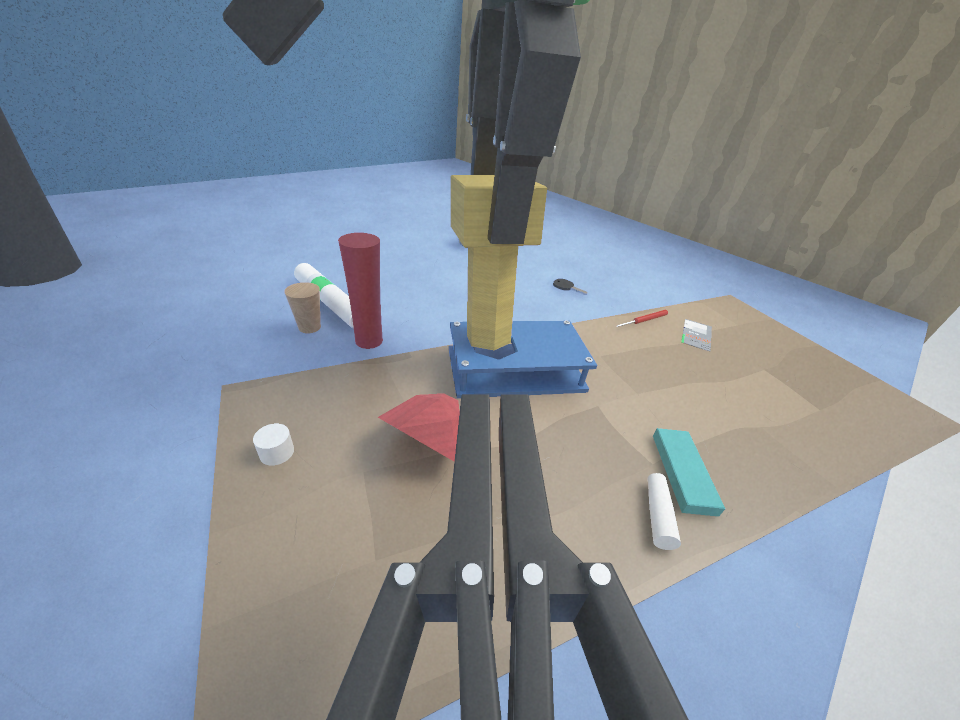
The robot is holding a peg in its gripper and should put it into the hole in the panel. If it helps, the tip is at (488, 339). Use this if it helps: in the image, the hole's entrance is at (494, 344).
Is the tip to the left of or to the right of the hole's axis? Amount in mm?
Left, 5.4 mm
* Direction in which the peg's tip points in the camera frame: [-0.03, 0.85, 0.53]
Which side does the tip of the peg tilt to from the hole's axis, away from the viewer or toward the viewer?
Toward
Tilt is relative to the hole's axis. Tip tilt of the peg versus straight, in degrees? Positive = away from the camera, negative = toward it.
-6°
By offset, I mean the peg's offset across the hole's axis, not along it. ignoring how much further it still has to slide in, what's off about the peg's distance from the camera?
it's too far
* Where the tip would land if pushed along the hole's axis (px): (488, 341)
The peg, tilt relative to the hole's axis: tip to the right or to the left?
Right
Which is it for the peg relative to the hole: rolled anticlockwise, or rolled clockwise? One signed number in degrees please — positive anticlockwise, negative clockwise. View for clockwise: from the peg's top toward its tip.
3
